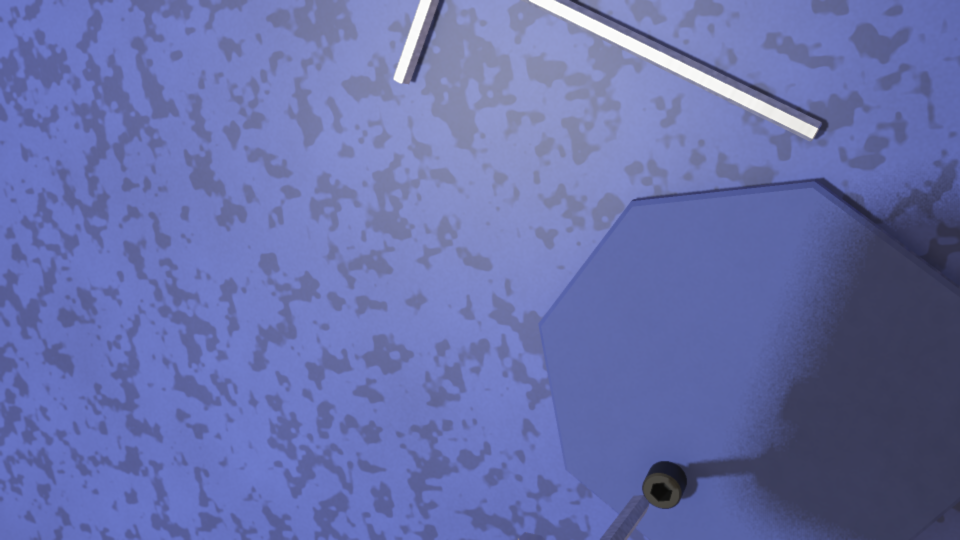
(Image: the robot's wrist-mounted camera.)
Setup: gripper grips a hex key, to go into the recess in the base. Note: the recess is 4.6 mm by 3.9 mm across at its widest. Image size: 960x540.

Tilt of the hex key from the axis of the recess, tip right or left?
Right
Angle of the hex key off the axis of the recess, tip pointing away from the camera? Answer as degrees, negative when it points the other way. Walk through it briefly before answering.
If it were straight, the hex key would be seen about 34° from end-on
It's seen about 26° from end-on
Its back end leans 34 - 26 = 8° closer to the camera, so its tip points farther from the camera
So: +8
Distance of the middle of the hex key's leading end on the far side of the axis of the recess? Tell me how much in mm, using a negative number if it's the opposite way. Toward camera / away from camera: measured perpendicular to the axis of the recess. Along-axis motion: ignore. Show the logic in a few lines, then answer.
Tip at (640, 503), recess at (661, 492)
Gap along the axis ≈ 10.6 mm
Pushed straight in, it lands at (654, 475)
Its miss has a component of 11.5 px closer to the camera
Scale that way ≈ 4.42 px/mm
Offset = 11.5 / 4.42 = 2.6 mm
So: -2.6
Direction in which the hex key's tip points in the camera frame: [0.41, -0.13, 0.90]
